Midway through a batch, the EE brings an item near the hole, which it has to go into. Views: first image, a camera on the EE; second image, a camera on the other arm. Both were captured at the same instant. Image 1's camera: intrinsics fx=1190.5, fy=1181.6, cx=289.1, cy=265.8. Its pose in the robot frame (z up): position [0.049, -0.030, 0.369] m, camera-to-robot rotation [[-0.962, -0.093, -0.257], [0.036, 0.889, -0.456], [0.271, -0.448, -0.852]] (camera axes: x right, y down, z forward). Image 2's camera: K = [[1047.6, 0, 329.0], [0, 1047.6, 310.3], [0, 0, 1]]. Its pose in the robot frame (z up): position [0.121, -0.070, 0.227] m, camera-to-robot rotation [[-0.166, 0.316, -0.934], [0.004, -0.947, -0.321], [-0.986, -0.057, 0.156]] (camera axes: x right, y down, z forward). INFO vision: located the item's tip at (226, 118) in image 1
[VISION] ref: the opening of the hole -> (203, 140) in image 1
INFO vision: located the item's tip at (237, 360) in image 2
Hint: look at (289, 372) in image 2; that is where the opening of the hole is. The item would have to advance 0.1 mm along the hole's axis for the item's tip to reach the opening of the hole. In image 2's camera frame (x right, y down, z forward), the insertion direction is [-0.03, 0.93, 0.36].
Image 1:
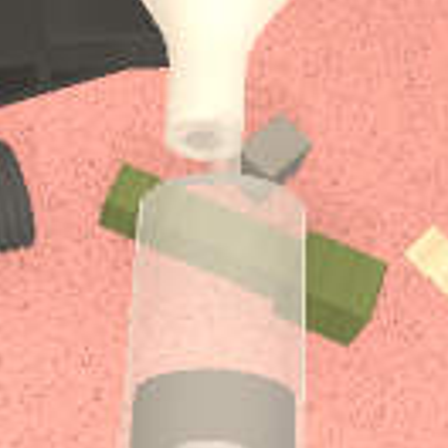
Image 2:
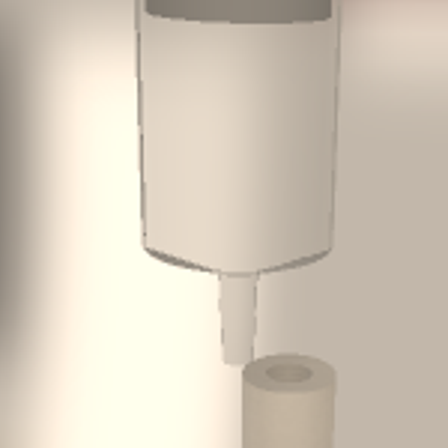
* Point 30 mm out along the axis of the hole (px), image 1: (192, 365)
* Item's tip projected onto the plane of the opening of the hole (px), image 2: (237, 361)
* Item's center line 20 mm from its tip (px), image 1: (220, 268)
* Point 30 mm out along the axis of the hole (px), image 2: (296, 79)
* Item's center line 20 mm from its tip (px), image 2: (238, 174)
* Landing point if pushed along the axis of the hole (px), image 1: (226, 117)

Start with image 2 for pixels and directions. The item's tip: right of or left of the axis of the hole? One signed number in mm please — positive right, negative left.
-5.4

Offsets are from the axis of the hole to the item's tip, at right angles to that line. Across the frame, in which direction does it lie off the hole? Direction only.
left
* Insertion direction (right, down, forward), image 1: [0.01, -0.90, 0.43]

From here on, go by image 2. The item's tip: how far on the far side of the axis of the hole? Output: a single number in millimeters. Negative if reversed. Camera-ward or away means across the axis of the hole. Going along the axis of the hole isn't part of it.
2.8

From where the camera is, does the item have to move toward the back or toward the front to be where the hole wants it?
front

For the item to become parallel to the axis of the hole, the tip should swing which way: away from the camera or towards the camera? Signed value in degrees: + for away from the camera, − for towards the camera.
0.0
